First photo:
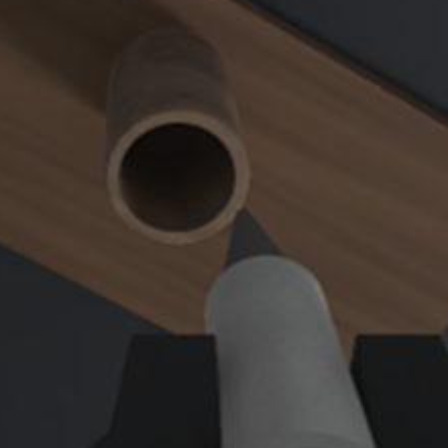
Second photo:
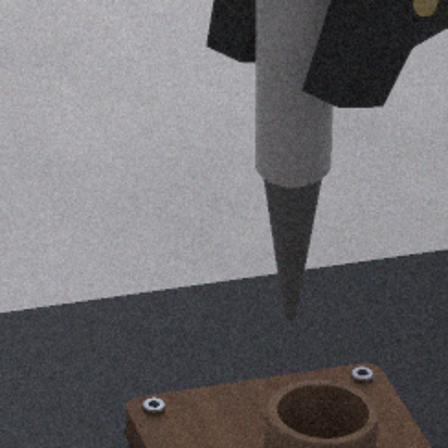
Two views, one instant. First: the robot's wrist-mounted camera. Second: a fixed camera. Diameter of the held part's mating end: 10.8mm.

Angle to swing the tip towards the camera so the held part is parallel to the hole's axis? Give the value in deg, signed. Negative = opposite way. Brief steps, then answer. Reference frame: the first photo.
Tip at (243, 216)
50 mm back along its center line: (278, 371)
If it were straight, that would be at (279, 407)
The difference has a component of 35.2 px closer to the camera
At about 8.54 px/mm, that's 35.2 / 8.54 = 4.1 mm
Its rear end leans asin(4.1 / 50) = 5° that way, so its tip points farther from the camera
Answer: 5
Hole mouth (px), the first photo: (177, 178)
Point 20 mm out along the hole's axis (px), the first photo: (182, 234)
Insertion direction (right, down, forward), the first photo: [0.00, -0.46, 0.89]
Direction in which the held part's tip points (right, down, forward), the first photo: [0.01, -0.38, 0.92]
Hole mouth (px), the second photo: (323, 411)
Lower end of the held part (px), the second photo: (289, 316)
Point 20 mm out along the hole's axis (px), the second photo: (331, 322)
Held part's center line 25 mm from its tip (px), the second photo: (292, 206)
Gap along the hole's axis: 18.3 mm
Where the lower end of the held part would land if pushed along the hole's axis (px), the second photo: (283, 396)
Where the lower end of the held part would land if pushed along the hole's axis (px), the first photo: (233, 166)
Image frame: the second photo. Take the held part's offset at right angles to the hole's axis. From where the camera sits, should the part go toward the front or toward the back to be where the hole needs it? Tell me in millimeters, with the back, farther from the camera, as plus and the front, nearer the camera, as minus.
-3.5 mm
